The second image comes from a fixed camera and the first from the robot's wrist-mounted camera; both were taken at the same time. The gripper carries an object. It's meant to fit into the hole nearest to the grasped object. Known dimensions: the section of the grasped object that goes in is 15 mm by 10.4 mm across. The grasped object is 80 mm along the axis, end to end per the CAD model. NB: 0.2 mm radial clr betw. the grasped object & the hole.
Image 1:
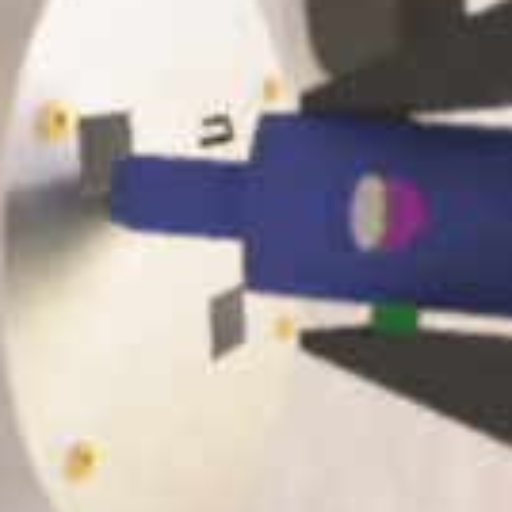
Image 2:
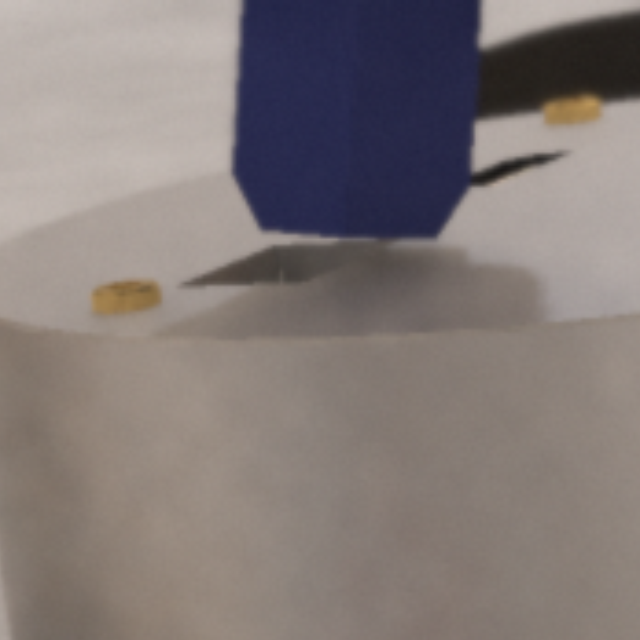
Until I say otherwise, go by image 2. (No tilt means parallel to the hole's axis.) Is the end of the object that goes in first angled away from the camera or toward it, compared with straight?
toward

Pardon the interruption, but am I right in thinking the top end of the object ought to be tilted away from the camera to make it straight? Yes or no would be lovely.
No

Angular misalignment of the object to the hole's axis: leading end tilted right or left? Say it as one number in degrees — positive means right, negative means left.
-11.1

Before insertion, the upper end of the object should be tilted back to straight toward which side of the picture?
Left

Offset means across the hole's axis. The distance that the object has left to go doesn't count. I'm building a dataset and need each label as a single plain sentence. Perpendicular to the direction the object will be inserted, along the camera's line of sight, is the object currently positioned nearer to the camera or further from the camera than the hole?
It is positioned nearer to the camera.

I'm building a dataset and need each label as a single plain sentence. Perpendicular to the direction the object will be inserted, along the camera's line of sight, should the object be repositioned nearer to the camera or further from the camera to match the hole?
It should be repositioned further from the camera.

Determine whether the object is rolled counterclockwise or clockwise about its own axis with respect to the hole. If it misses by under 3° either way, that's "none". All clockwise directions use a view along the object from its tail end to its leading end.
clockwise

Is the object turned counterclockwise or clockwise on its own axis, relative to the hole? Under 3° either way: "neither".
clockwise

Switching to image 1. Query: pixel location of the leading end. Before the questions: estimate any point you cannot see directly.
(121, 191)

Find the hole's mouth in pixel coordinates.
(107, 152)

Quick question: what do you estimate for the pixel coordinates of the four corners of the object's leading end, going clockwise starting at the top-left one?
(112, 161), (135, 164), (131, 219), (107, 219)

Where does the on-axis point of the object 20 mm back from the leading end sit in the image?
(267, 203)

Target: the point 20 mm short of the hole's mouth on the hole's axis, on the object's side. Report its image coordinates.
(244, 148)

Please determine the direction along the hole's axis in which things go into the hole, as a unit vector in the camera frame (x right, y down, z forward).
[-0.92, 0.00, 0.39]

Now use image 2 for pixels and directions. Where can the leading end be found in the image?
(348, 235)

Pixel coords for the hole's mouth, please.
(289, 263)

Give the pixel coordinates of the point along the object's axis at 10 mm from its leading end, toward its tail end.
(357, 94)

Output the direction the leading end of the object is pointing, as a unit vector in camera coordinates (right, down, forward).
[-0.07, 0.98, 0.17]

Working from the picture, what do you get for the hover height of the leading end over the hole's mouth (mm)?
1.8

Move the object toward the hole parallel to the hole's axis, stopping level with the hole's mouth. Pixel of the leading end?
(352, 261)

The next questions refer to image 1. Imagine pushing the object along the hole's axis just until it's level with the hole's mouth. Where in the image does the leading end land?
(109, 191)

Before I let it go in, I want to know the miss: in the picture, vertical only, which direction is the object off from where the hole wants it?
Down

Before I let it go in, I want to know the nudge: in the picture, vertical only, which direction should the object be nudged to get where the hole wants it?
Up
